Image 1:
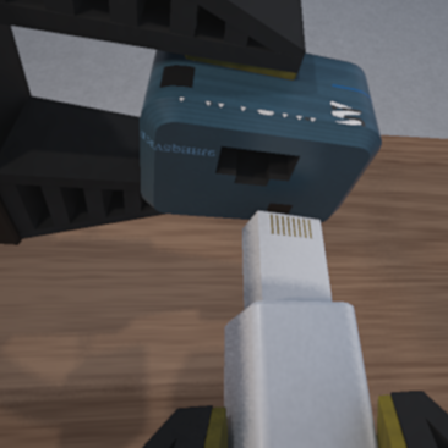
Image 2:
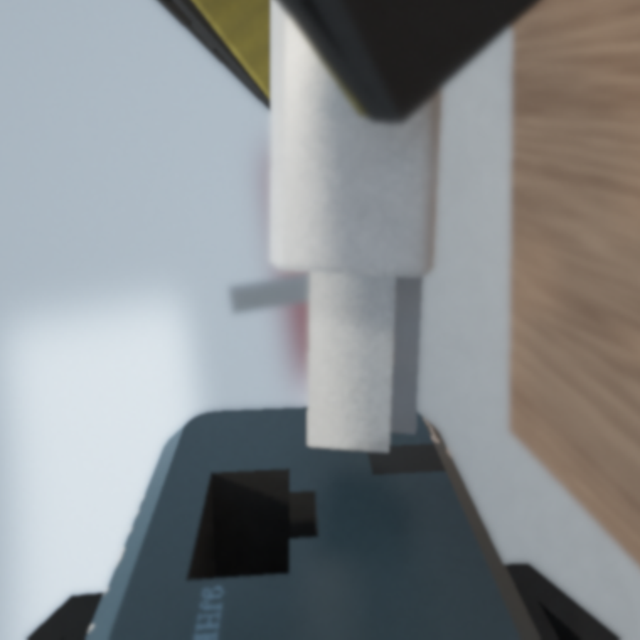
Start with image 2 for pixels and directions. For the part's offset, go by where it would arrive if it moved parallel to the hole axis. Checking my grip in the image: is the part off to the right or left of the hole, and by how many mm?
Right, 9.4 mm

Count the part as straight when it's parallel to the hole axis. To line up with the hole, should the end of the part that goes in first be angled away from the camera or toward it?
away

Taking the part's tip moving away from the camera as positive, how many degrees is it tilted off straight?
-3°

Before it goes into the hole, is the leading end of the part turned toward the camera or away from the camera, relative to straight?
toward

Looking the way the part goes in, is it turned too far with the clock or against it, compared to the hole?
With it

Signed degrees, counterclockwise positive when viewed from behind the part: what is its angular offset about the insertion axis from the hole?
-12

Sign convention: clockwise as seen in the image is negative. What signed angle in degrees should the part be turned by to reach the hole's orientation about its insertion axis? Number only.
12

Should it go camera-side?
Yes.

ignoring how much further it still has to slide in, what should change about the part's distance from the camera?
make it closer

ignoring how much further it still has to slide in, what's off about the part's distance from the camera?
it's too far
